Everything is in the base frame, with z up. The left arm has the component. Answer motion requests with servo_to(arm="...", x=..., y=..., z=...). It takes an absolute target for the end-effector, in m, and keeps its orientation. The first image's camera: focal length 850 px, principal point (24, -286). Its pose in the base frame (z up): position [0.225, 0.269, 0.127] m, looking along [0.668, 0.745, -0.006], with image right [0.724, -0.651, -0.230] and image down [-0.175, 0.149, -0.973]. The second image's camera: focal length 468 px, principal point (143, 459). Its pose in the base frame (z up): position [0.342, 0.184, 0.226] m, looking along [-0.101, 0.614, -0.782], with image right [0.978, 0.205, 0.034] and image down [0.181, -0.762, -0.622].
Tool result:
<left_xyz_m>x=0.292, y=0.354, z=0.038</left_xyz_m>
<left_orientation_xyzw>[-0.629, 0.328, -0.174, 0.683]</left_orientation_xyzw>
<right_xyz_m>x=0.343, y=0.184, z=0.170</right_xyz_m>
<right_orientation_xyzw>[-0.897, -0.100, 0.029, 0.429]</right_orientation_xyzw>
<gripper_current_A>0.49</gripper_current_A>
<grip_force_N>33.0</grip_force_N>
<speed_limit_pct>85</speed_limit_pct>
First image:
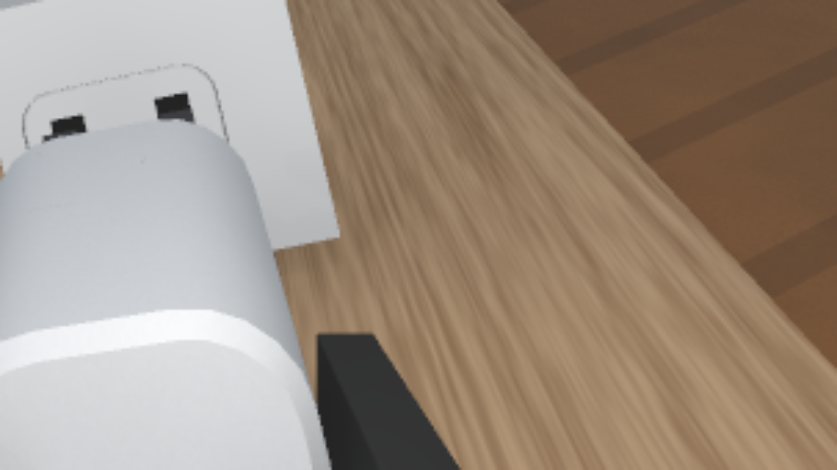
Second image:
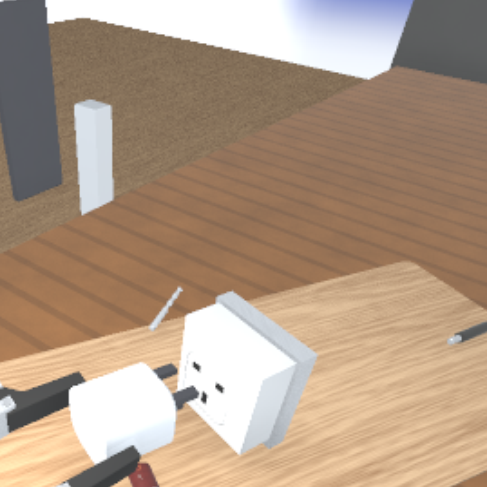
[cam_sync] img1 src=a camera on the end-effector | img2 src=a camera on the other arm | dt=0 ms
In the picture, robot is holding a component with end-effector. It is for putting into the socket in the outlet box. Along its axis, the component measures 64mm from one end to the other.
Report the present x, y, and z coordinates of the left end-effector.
x=0.292, y=0.354, z=0.038
